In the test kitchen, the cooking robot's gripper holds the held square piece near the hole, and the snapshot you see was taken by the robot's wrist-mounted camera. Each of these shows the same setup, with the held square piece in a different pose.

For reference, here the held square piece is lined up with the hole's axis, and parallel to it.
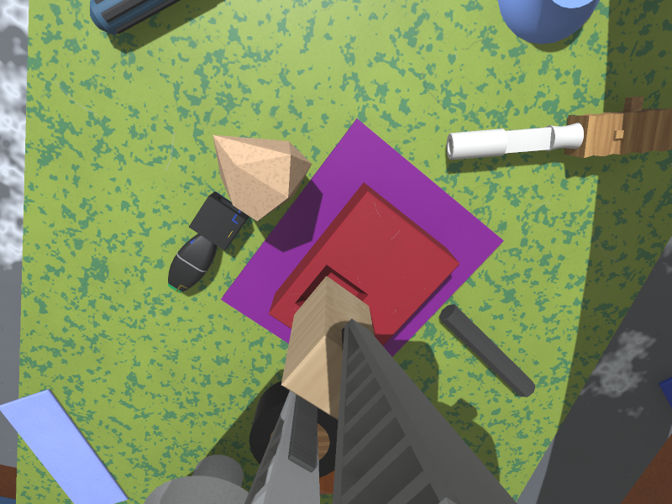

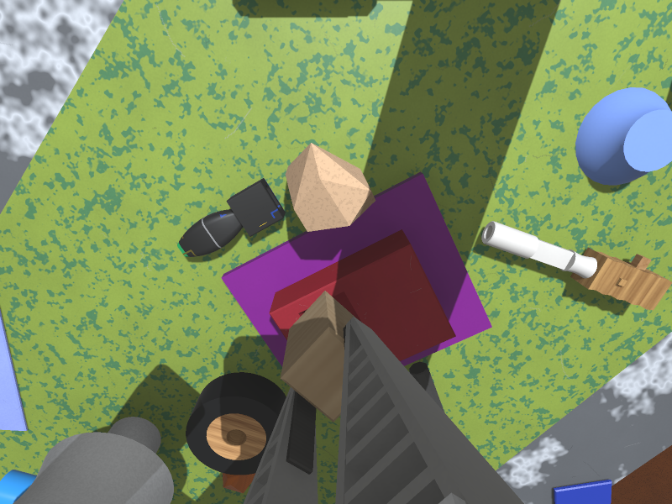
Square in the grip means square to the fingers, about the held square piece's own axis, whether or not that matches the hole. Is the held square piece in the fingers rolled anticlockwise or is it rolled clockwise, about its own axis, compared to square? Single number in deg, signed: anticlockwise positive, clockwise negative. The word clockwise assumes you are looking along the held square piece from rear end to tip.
-5
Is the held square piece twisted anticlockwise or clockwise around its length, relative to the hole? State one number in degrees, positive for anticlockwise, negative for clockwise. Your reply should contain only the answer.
19
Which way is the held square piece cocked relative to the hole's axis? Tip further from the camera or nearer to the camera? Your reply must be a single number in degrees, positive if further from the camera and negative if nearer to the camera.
11
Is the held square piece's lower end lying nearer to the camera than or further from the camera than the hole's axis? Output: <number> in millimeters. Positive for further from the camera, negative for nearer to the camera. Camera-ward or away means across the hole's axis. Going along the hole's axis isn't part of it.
-4
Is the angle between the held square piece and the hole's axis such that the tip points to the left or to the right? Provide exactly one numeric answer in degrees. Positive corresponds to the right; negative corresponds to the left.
-2
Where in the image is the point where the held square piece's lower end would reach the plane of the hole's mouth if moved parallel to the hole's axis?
(326, 312)

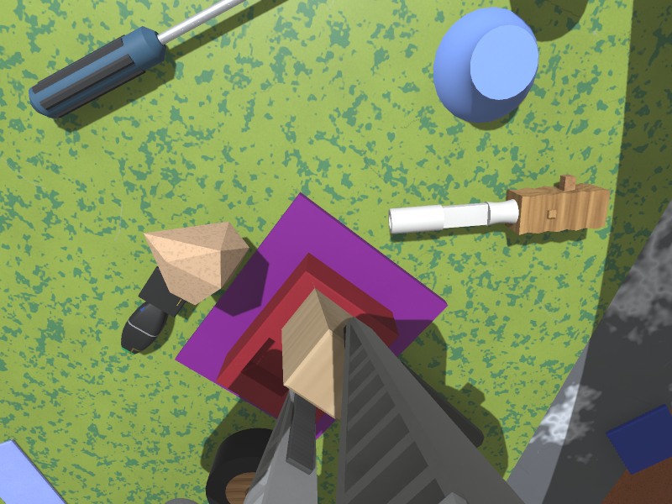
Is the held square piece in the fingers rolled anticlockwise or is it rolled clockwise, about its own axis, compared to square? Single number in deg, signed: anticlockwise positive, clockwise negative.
-2
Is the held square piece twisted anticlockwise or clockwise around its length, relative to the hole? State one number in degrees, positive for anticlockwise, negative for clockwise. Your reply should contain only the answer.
-2
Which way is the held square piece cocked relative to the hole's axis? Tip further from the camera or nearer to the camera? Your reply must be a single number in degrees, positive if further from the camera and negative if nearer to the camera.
11
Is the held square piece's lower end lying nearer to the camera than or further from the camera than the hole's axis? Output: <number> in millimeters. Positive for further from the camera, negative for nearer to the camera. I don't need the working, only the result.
-25
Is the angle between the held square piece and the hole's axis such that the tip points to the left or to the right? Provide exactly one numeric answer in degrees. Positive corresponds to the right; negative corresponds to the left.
-6
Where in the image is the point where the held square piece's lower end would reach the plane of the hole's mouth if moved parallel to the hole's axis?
(318, 317)

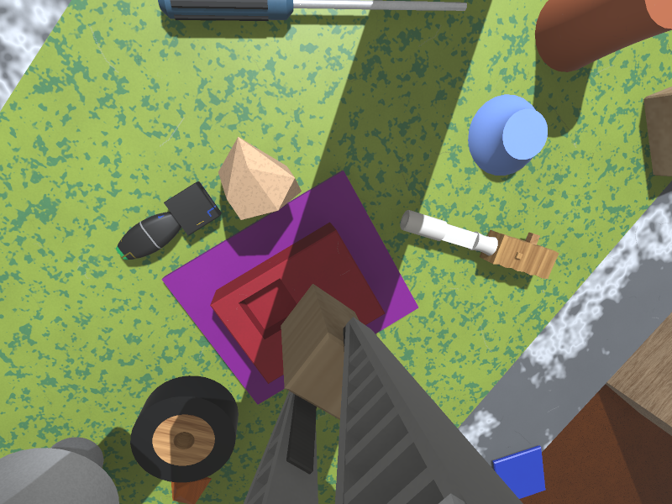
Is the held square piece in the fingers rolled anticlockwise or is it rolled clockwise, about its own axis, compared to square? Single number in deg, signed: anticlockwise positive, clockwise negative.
0
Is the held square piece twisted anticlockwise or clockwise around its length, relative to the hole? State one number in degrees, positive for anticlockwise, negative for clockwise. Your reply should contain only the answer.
23
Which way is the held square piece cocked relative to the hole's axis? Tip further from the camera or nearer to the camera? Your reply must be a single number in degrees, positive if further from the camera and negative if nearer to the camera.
0
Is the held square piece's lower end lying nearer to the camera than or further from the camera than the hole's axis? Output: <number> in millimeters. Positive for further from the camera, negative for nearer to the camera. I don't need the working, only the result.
-4
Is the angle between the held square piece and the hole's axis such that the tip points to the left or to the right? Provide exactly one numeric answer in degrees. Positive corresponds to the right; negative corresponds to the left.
0
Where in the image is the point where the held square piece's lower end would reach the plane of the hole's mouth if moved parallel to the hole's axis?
(311, 293)

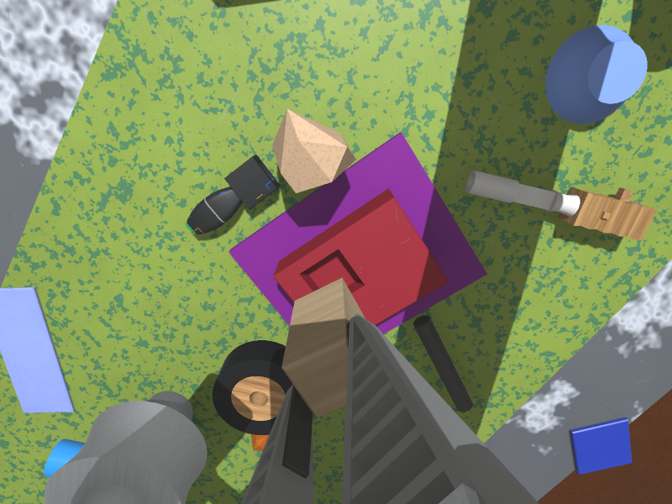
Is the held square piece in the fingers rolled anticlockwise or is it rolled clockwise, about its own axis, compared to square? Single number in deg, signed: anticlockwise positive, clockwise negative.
-24
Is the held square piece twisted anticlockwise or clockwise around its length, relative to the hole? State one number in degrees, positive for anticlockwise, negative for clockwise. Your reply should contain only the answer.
-7
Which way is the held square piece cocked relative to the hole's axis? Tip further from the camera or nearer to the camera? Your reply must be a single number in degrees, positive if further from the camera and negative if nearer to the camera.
1
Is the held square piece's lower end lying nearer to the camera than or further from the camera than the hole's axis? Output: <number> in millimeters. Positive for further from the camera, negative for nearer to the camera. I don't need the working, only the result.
0
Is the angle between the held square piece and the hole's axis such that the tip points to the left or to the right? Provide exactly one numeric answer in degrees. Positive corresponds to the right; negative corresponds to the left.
-1
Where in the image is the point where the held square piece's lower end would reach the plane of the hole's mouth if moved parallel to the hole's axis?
(332, 279)

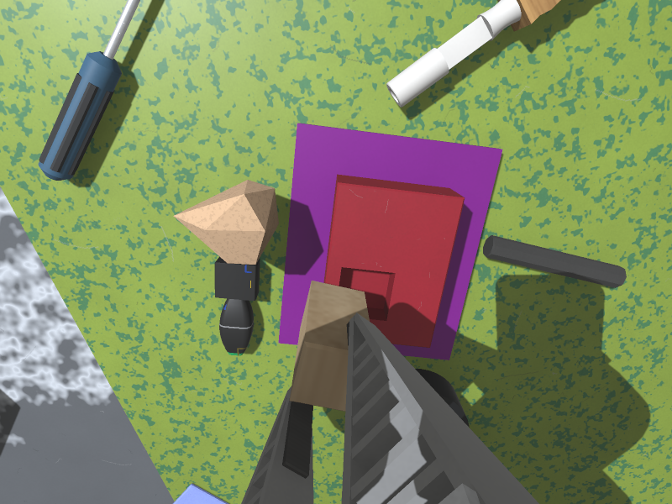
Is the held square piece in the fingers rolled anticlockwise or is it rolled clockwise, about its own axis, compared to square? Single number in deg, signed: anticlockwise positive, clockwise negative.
24
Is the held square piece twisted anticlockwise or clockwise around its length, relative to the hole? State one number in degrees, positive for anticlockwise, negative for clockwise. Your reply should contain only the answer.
-7
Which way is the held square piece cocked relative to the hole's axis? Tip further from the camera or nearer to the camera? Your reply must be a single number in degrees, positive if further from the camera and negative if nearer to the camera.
0
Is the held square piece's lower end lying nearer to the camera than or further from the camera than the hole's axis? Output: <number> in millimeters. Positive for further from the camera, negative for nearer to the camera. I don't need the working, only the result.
1
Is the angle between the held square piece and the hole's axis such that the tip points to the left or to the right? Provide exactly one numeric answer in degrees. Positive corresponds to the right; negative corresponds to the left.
0
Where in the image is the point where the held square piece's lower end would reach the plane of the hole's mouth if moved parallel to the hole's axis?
(331, 300)

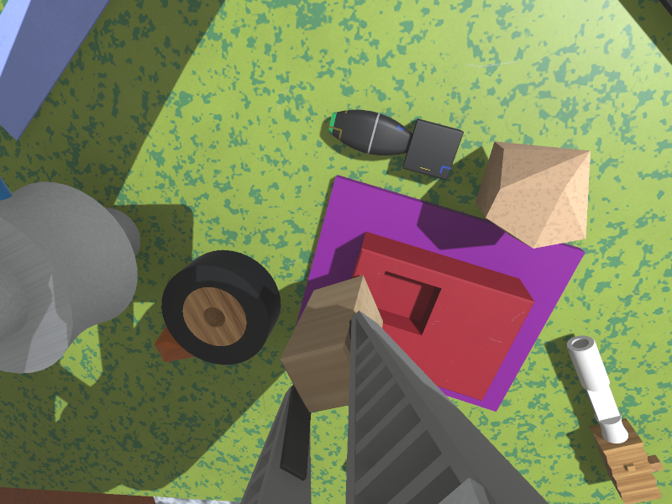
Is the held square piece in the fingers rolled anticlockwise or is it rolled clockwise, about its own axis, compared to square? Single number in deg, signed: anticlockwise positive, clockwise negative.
-30
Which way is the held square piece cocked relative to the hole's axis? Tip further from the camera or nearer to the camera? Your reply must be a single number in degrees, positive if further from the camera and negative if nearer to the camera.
-2
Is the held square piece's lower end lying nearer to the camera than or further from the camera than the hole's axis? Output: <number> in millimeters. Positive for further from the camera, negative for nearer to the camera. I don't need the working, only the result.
3
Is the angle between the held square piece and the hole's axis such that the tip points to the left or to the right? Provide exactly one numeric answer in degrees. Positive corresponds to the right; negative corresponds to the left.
1
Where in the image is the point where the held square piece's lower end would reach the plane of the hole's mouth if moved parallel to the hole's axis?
(349, 303)

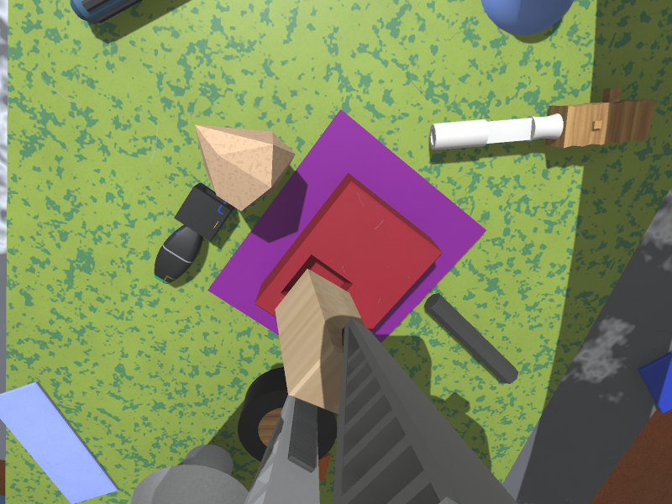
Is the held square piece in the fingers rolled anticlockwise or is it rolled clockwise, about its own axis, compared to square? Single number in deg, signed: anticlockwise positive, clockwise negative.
0
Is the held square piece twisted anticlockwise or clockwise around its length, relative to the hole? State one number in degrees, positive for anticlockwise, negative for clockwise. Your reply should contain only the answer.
0
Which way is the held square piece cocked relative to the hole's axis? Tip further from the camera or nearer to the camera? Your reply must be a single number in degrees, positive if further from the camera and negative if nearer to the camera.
-7
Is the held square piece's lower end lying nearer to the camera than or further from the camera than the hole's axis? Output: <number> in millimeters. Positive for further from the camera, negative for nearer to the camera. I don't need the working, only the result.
-1
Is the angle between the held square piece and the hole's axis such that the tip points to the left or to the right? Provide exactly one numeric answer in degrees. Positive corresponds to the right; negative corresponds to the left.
-12
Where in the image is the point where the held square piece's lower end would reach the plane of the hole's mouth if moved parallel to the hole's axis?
(313, 285)
